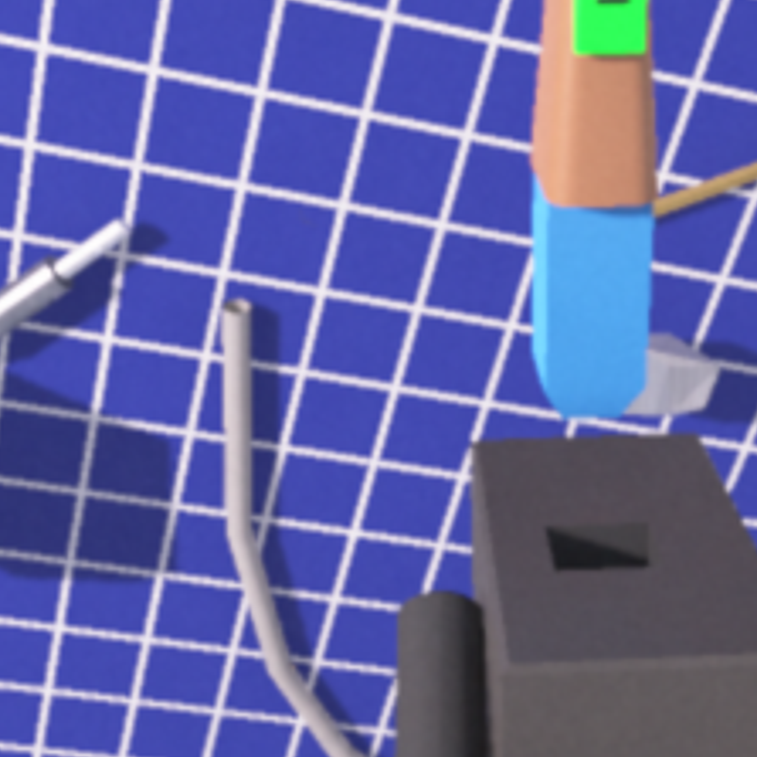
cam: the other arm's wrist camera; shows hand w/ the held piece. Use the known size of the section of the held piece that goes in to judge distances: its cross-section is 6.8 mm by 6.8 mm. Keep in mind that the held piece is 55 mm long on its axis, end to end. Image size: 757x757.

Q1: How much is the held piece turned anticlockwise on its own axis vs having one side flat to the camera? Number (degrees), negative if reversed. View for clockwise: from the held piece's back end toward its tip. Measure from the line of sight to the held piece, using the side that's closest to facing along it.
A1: 9
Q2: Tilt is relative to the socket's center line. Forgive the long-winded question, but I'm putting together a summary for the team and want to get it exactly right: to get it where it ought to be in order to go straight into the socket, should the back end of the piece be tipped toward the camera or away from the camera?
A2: Away
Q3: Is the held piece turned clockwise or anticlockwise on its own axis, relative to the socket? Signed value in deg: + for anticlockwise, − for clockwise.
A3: 2
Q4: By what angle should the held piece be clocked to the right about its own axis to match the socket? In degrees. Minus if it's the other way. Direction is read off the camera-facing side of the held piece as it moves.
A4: -2
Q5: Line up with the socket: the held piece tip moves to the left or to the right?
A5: right
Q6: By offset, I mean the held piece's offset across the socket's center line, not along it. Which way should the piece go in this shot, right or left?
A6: It should go right.
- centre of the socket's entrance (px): (603, 546)
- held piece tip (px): (586, 405)
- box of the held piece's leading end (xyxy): [555, 391, 619, 420]
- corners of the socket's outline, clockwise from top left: (544, 526), (648, 522), (665, 566), (554, 571)
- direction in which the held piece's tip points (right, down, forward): [0.00, 0.89, 0.45]
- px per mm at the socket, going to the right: 14.0
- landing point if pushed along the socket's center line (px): (586, 548)
